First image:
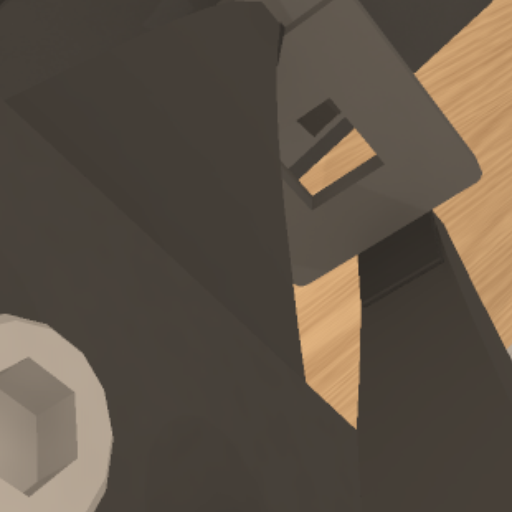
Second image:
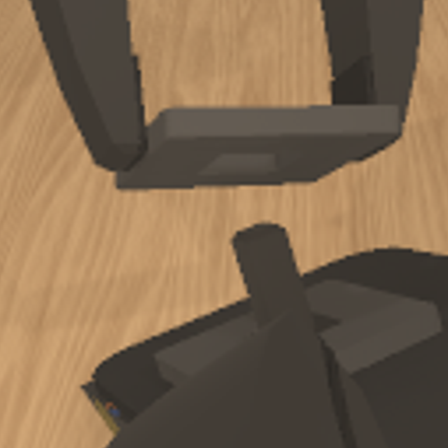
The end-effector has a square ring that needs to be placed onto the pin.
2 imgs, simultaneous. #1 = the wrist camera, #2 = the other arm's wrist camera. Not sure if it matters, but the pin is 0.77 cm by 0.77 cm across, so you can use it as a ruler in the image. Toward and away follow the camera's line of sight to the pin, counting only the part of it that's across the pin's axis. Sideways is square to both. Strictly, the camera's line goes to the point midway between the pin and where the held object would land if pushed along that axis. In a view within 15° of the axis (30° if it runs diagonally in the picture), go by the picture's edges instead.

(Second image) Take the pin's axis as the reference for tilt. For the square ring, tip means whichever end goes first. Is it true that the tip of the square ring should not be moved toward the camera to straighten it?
Yes
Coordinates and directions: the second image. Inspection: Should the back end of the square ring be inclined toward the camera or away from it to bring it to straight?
The back end should be inclined 20° toward the camera.
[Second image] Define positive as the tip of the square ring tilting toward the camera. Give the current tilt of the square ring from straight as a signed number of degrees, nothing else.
20
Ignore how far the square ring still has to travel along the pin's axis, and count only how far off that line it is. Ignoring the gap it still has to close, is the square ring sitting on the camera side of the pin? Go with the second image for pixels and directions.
No
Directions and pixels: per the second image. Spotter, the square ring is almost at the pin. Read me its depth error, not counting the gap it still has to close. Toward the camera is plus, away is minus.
-3.5 mm
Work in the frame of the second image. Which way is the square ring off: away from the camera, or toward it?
away
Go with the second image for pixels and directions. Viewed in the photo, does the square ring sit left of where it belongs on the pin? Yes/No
No
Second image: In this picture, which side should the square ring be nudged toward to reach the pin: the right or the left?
It should be nudged toward the left.
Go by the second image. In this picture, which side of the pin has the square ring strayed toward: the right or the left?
It has strayed toward the right.
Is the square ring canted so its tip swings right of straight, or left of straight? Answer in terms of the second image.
Left
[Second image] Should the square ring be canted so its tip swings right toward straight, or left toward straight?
Right
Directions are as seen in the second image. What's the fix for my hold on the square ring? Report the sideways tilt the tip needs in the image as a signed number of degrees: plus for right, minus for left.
11°
